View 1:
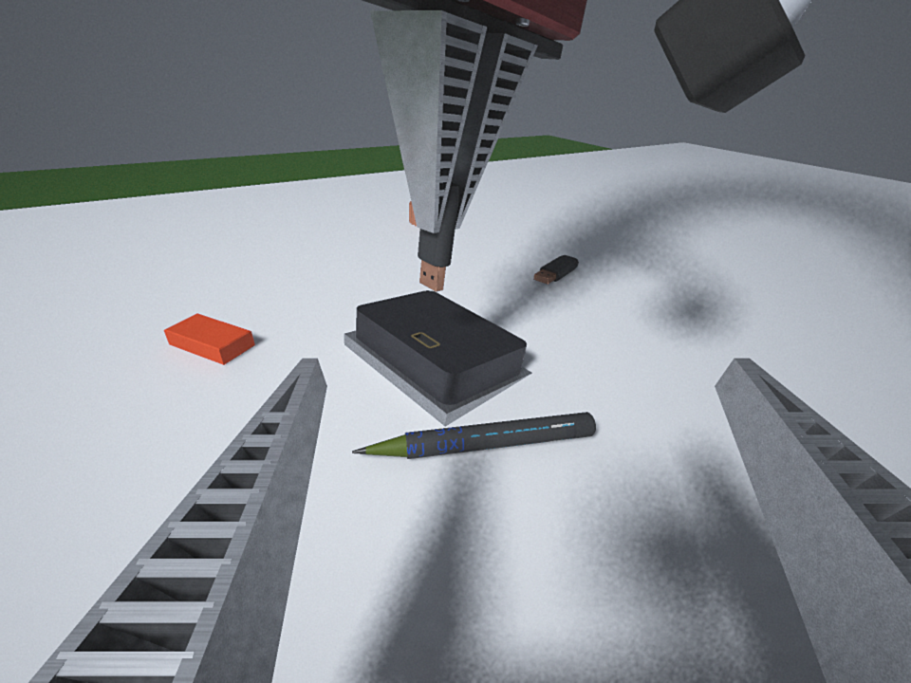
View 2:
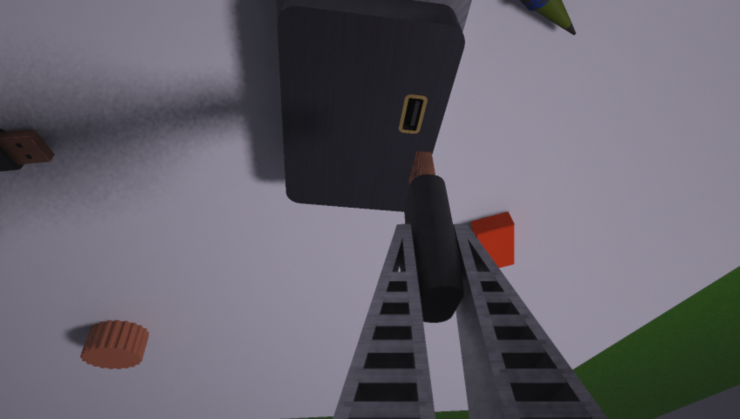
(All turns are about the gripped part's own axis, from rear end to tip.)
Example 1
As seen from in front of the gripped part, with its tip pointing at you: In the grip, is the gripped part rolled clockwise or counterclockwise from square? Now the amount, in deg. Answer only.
counterclockwise, 6.8°
